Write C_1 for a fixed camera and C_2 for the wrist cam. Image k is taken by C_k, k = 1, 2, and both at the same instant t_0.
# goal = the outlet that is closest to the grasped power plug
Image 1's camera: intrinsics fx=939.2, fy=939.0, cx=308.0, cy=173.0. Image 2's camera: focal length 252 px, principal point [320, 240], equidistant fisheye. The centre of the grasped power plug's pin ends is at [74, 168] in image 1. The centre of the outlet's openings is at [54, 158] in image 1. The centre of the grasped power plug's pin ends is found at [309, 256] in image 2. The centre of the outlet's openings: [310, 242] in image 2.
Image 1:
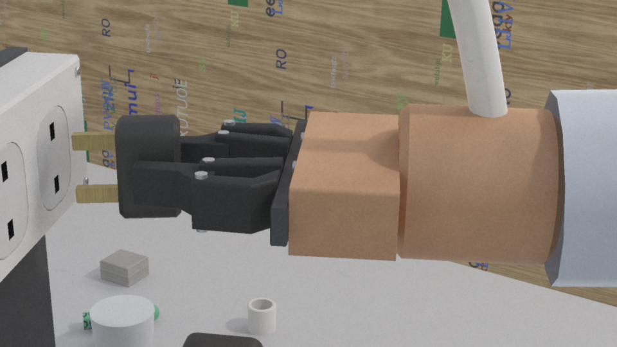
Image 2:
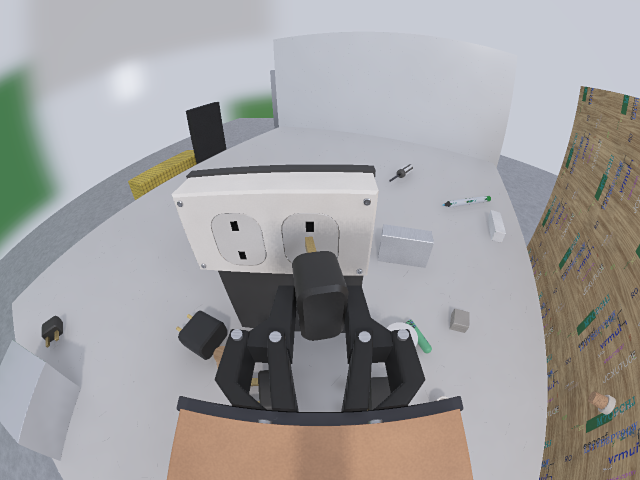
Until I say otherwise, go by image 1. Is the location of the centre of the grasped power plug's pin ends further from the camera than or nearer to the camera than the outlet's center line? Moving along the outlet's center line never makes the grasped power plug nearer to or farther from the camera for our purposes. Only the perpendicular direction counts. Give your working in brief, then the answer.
Image 1: leading end at [74, 168], outlet at [54, 158]
Image 2: leading end at [309, 256], outlet at [310, 242]
Let g be the gap along the axis, d the offset away from image 1's camera, and s the offset downward in image 1
s ≈ 3.3 mm
In image 1 it looks 7.7 mm out along the axis: 0.93 g + 0.37 d = 7.7
In image 2 it looks 0.2 mm across the axis (right is positive): 0.97 d - 0.25 s = 0.2
Solving: g = 7.9 mm, d = 1.1 mm
Answer: further
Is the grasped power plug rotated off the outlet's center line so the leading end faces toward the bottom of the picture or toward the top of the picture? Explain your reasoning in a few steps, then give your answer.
Leading end at [74, 168]
20 mm back along its center line: [126, 167]
If it were straight, that would be at [123, 171]
The difference has a component of 4.5 px toward the top of the picture
At about 2.56 px/mm, that's 4.5 / 2.56 = 1.8 mm
Its rear end leans asin(1.8 / 20) = 5° that way, so its leading end points toward the bottom of the picture
Answer: down
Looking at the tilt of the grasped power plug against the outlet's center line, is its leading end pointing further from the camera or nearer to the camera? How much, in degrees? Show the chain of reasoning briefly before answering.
If it were straight, the grasped power plug would be seen about 69° from end-on
It's seen about 82° from end-on
Its rear end leans 82 - 69 = 13° further from the camera, so its leading end points nearer to the camera
Answer: 13° nearer
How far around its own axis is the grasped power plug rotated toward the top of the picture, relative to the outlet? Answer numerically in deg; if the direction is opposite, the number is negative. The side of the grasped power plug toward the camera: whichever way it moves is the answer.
1
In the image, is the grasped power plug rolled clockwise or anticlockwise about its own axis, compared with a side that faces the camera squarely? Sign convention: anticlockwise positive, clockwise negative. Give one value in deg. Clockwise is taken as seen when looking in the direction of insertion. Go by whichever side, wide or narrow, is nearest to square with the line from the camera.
20
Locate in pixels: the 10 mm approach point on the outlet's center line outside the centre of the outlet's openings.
[79, 159]
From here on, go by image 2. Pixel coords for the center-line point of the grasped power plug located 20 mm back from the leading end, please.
[315, 284]
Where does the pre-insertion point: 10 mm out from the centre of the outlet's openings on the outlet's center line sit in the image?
[309, 254]
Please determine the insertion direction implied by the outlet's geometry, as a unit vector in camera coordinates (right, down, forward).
[0.05, -0.62, 0.78]
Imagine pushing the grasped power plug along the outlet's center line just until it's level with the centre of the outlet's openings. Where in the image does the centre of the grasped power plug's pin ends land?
[310, 247]
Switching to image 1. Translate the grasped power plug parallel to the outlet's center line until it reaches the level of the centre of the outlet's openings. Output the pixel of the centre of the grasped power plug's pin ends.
[55, 166]
